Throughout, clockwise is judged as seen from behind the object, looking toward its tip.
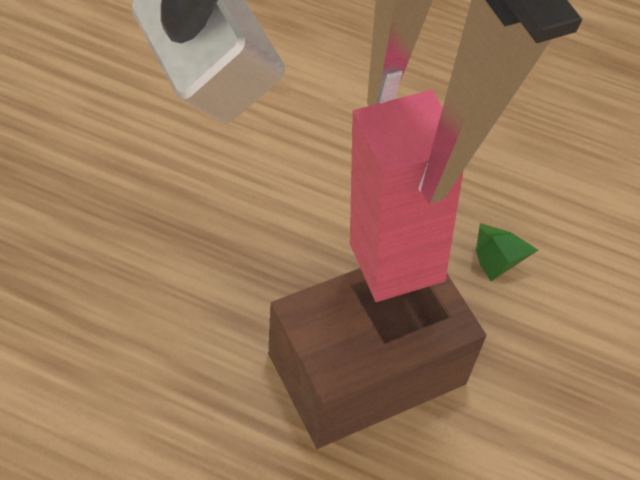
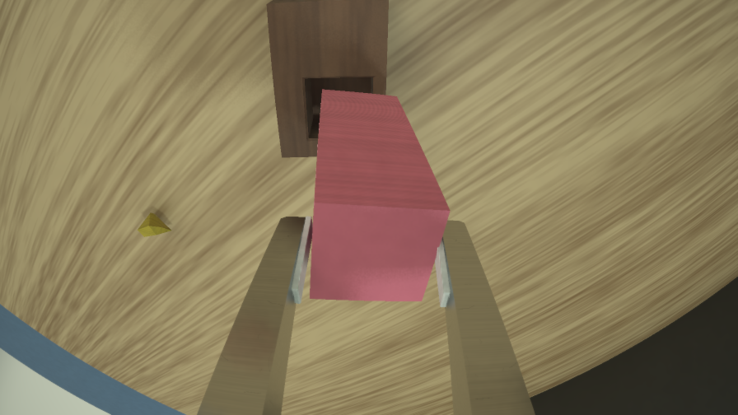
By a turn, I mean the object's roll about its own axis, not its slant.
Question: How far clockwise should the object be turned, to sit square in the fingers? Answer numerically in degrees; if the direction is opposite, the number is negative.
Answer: -7
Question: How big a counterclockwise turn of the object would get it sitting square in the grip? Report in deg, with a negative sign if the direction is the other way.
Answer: +7
